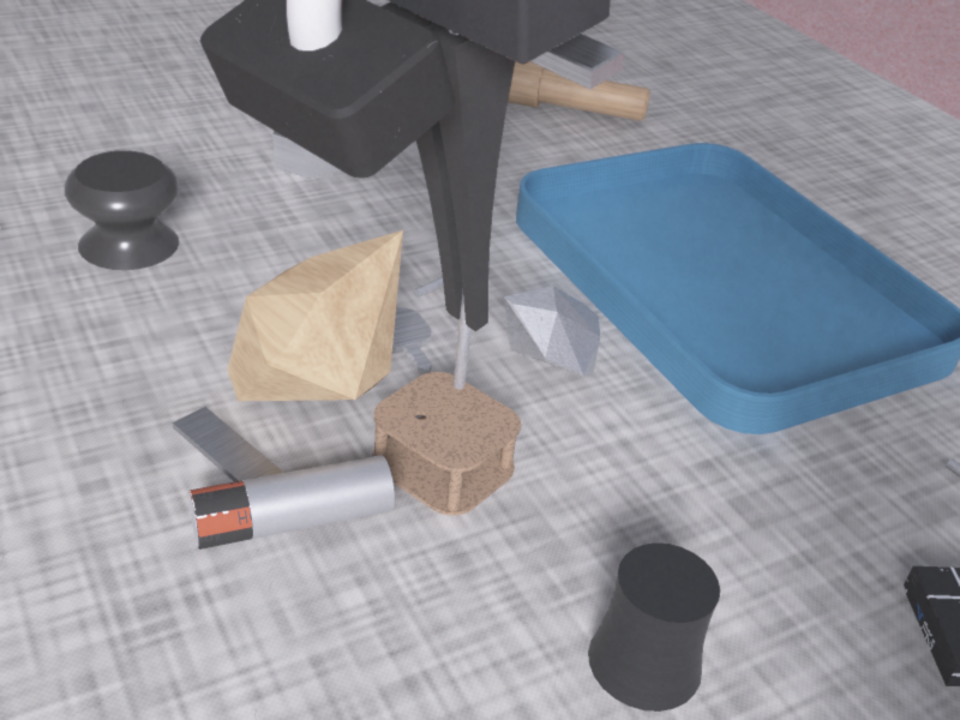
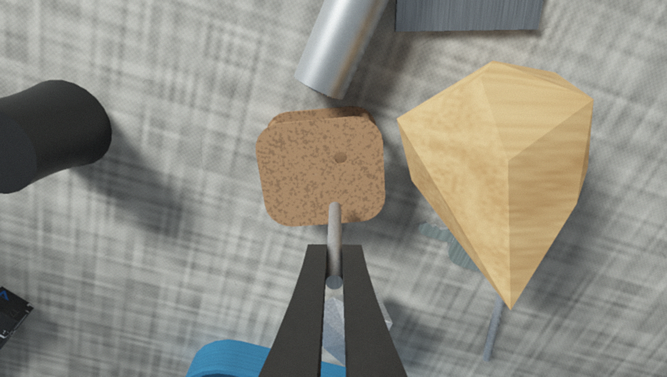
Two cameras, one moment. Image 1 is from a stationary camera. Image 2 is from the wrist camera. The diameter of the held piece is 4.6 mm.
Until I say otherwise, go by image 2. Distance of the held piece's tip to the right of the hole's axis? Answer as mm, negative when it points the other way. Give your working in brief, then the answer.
Tip at (335, 207), hole at (341, 158)
Gap along the axis ≈ 7.1 mm
Pushed straight in, it lands at (335, 199)
Its miss has a component of 6.2 px to the left
Scale that way ≈ 2.56 px/mm
Offset = 6.2 / 2.56 = 2.4 mm
So: -2.4
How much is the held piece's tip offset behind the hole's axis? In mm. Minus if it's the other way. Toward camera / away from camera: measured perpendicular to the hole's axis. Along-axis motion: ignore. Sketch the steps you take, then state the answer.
Image 2: tip at (335, 207), hole at (341, 158)
Image 1: tip at (459, 385), hole at (420, 415)
Let g be the gap along the axis, d the offset away from image 2's camera, and s the offset to the right in image 2
s ≈ -2.4 mm
In image 2 it looks 18.6 mm out along the axis: 0.3 g + 0.95 d + 0.03 s = 18.6
In image 1 it looks 12.5 mm out along the axis: 0.76 g + 0.47 d + 0.45 s = 12.5
Solving: g = 7.1 mm, d = 17.4 mm
So: 17.4
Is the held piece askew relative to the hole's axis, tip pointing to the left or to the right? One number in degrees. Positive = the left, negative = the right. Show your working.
Tip at (335, 207)
30 mm back along its center line: (334, 248)
If it were straight, that would be at (334, 248)
The difference has a component of 0.0 px to the left
At about 3.26 px/mm, that's 0.0 / 3.26 = 0.0 mm
Its rear end leans asin(0.0 / 30) = 0° that way
So: 0
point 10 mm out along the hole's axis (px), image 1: (422, 395)
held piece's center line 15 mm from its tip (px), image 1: (462, 354)
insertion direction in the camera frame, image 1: [-0.09, 0.79, 0.61]
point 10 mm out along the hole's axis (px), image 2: (341, 166)
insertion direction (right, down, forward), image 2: [0.01, -0.38, 0.93]
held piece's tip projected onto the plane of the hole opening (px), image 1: (457, 399)
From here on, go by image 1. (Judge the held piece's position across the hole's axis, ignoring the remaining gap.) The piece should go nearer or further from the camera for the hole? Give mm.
Nearer, 11.2 mm.
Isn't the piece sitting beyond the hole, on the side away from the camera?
Yes
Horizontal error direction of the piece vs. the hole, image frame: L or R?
R
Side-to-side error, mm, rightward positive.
13.4 mm
